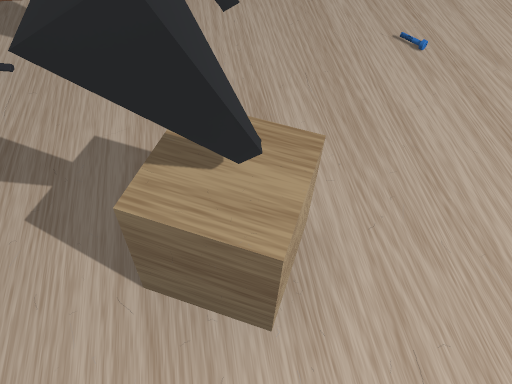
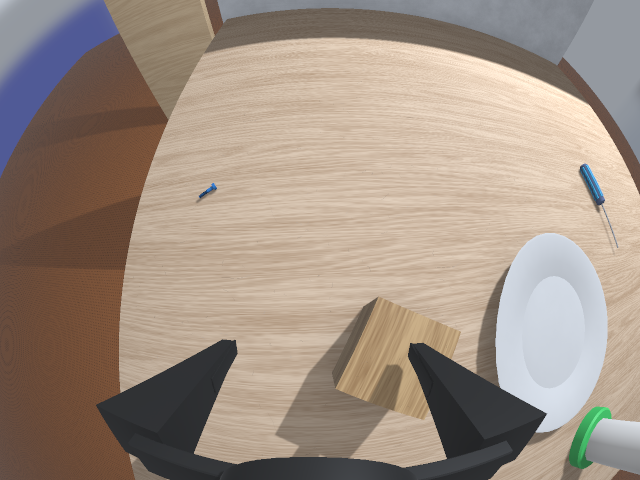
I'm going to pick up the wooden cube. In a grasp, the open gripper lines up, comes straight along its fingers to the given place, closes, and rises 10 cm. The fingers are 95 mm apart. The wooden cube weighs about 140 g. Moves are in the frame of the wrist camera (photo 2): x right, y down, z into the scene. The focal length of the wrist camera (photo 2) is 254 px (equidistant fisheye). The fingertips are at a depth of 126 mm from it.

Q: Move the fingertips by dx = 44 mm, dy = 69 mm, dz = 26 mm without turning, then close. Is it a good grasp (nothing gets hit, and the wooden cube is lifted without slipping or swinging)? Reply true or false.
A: false
